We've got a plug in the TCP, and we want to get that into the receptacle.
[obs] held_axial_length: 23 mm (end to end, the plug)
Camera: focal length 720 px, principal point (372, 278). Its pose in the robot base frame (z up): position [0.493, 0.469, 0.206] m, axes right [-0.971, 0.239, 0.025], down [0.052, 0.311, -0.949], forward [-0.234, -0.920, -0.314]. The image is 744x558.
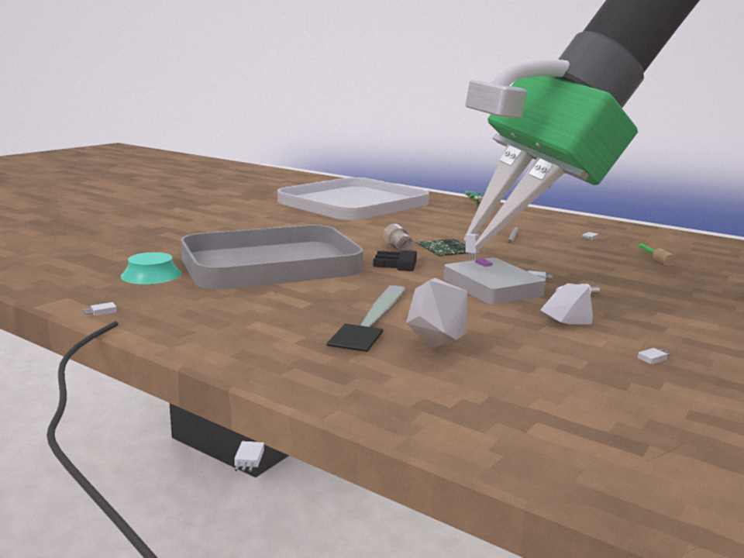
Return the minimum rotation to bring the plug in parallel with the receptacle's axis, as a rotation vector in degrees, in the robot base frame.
[-7, -2, 0]
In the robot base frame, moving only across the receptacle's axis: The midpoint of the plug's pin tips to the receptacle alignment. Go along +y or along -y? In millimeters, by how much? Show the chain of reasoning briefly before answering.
Move right ≈ 10.4 mm, along [-0.92, 0.39, 0.00]
Move farther from the camera ≈ 7.9 mm, along [-0.39, -0.92, 0.00]
y: 10.4 × 0.39 + 7.9 × -0.92 = -3.2 mm
Answer: -y, 3.2 mm
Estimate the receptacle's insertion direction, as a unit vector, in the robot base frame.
[0.00, 0.00, -1.00]
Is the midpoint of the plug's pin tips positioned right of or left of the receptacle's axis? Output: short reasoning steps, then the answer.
Leading end at (472, 259), receptacle at (483, 260)
Gap along the axis ≈ 2.5 mm
Pushed straight in, it lands at (472, 262)
Its miss has a component of 11.5 px left
Scale that way ≈ 1.11 px/mm
Offset = 11.5 / 1.11 = 10.4 mm
Answer: left
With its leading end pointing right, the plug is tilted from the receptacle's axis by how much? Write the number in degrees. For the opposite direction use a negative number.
5
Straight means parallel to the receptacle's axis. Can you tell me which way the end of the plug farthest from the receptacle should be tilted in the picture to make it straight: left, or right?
Right
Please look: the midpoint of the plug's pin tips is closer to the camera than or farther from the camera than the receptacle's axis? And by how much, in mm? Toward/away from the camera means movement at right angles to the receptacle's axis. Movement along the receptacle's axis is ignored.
Can't tell exactly from this view: somewhere between 18.0 mm closer and 4.0 mm closer. I'd look again from closer, or from another side.
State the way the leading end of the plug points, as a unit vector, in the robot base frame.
[-0.04, 0.13, -0.99]
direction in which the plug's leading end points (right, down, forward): [0.04, 0.98, 0.21]
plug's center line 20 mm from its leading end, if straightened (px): (473, 238)
